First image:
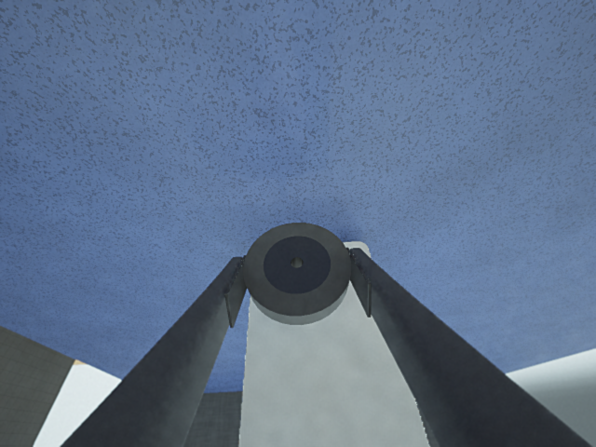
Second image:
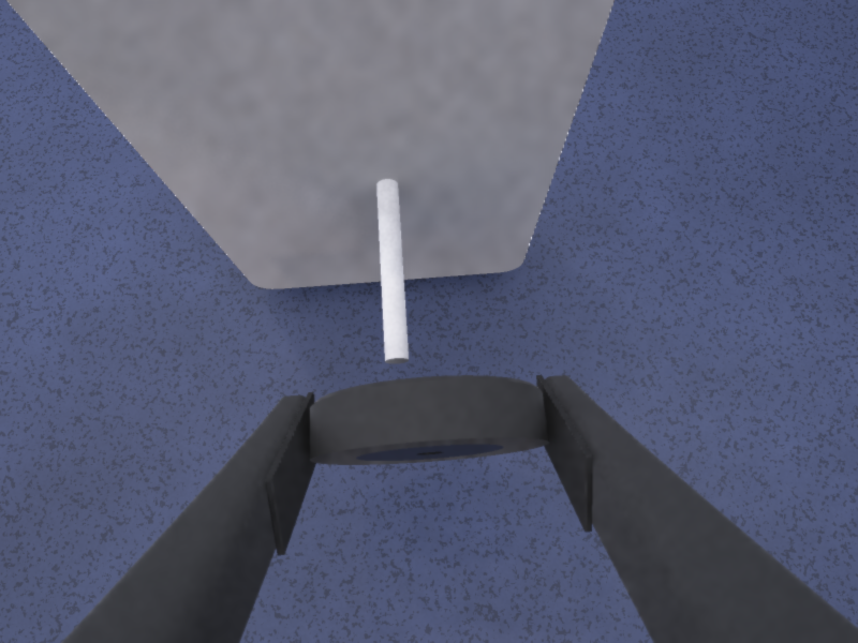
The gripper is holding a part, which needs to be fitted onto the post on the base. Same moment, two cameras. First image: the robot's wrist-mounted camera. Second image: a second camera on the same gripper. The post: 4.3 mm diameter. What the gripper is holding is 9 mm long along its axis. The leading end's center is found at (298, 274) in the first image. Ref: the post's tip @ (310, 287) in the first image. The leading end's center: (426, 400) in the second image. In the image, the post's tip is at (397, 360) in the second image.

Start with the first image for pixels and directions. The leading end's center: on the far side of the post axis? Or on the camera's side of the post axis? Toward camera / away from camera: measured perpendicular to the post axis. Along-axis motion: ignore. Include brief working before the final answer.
The first image: leading end at (298, 274), post at (310, 287)
The second image: leading end at (426, 400), post at (397, 360)
Let g be the gap along the axis, d the offset away from the first image's camera, and s the offset to the right in the first image
s ≈ -4.8 mm
In the first image it looks 5.0 mm out along the axis: 0.45 g + 0.89 d + 0.04 s = 5.0
In the second image it looks 7.4 mm out along the axis: 0.97 g + 0.25 d + 0.01 s = 7.4
Solving: g = 7.1 mm, d = 2.2 mm
Answer: Far side
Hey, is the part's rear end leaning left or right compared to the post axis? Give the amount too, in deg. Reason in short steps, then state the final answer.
Leading end at (298, 274)
10 mm back along its center line: (296, 261)
If it were straight, that would be at (296, 261)
The difference has a component of 0.0 px left
At about 2.64 px/mm, that's 0.0 / 2.64 = 0.0 mm
Its rear end leans asin(0.0 / 10) = 0° that way
Answer: 0 degrees
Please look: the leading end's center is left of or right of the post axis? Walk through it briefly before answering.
Leading end at (298, 274), post at (310, 287)
Gap along the axis ≈ 7.1 mm
Pushed straight on, it lands at (298, 283)
Its miss has a component of 11.1 px left
Scale that way ≈ 2.34 px/mm
Offset = 11.1 / 2.34 = 4.7 mm
Answer: Left
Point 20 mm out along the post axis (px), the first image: (309, 261)
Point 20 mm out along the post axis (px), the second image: (403, 476)
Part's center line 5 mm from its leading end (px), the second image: (428, 428)
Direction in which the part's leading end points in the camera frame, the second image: [-0.07, -0.95, 0.32]
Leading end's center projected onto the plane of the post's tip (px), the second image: (423, 362)
